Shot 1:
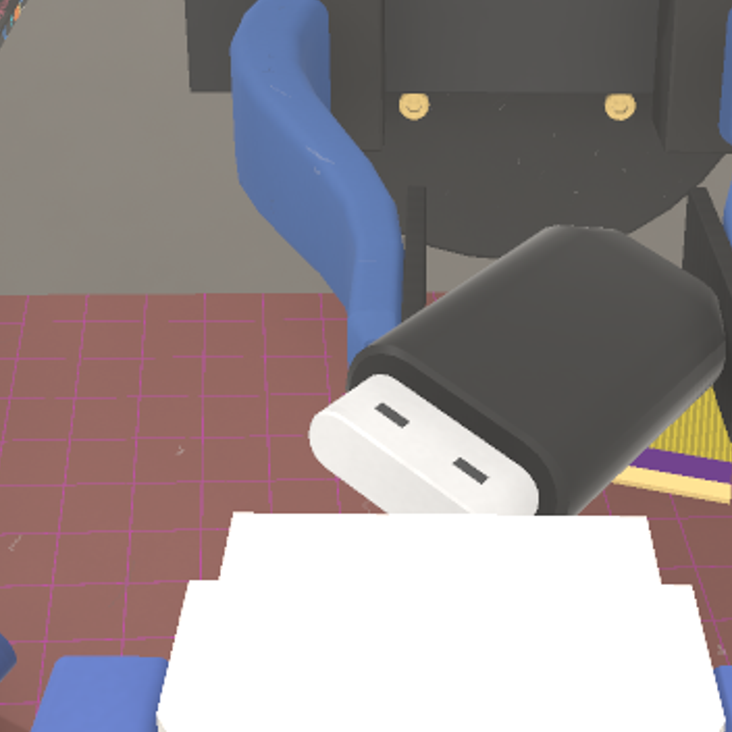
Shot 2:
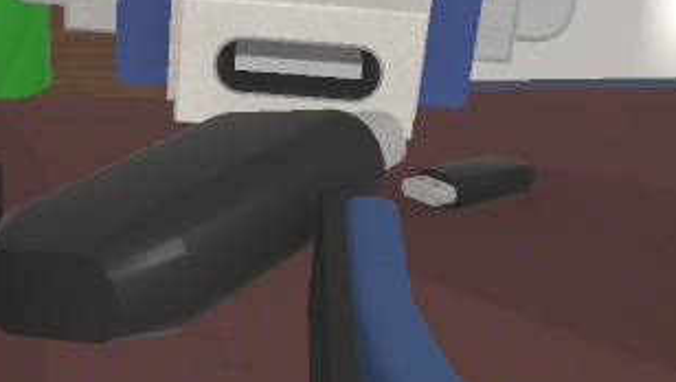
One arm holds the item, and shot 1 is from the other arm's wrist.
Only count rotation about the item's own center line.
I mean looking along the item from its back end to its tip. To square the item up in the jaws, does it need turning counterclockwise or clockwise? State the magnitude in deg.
clockwise, 18°
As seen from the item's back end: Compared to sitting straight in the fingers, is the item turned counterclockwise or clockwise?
counterclockwise
